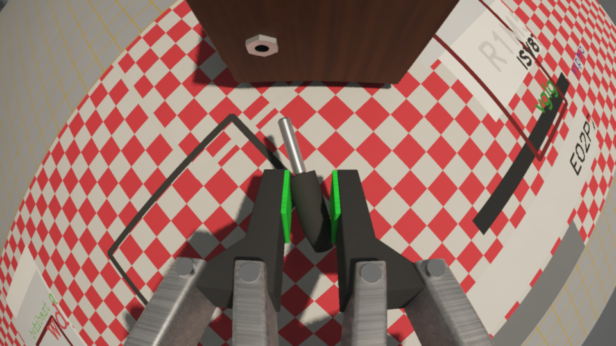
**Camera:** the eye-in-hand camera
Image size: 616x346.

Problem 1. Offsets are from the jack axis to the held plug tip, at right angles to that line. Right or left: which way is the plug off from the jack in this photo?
It's off to the right.

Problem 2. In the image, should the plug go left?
Yes

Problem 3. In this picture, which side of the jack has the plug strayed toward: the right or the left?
It has strayed toward the right.

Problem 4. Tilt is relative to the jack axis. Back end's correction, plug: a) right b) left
b

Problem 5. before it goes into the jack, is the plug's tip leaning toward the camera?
yes

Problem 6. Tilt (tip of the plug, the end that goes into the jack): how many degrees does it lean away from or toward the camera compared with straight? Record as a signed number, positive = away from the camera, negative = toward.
-4°

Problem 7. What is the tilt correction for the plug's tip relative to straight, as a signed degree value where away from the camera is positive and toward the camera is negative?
+4°

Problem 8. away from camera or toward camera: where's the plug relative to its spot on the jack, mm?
away from camera, 6.5 mm

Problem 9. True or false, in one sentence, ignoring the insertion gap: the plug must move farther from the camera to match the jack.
False, it must not move farther from the camera.

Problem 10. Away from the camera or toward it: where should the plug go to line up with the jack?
Toward it
